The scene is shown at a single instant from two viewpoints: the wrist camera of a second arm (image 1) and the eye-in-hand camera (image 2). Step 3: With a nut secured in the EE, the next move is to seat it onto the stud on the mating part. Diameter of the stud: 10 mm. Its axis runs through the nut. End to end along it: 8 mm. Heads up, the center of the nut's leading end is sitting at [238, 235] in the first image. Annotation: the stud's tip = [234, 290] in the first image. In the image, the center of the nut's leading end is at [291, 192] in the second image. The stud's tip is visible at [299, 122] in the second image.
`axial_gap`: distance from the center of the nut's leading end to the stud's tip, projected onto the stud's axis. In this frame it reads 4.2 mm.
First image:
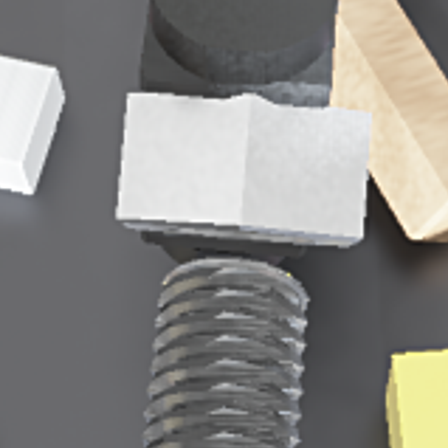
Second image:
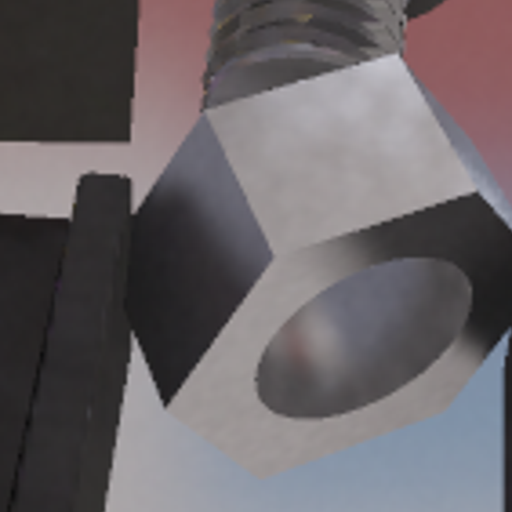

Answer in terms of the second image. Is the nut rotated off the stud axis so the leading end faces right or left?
left

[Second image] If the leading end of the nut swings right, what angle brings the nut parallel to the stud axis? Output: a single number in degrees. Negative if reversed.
+27

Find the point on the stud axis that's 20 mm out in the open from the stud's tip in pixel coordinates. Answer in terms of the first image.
[257, 46]

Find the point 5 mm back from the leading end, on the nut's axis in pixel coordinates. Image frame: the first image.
[245, 161]

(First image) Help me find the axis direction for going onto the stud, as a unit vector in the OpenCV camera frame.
[-0.08, 0.83, -0.55]

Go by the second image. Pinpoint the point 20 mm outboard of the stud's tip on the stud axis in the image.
[259, 504]

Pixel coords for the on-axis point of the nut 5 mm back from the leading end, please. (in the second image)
[334, 277]

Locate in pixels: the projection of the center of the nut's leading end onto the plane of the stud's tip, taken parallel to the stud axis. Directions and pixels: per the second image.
[299, 123]

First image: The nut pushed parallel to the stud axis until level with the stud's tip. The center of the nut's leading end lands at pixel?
[233, 290]
